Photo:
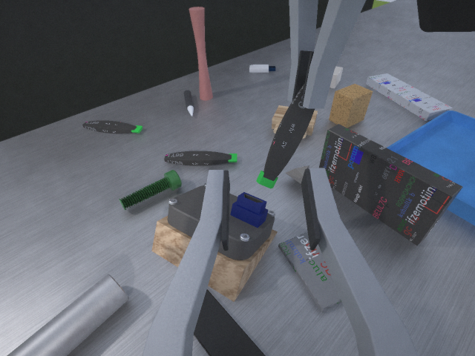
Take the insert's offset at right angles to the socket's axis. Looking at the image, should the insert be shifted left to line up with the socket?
Yes
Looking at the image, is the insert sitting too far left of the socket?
No
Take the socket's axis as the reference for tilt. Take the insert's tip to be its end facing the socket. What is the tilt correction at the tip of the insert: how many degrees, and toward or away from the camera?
8° away from the camera
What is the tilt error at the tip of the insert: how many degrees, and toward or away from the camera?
8° toward the camera
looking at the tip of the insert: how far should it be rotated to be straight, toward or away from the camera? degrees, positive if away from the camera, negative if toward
+8°
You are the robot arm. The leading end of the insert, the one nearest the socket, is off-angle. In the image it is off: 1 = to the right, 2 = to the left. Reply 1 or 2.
2
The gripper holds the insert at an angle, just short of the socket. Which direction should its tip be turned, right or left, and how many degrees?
Right, 12 degrees
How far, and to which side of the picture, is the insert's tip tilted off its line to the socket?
12° to the left
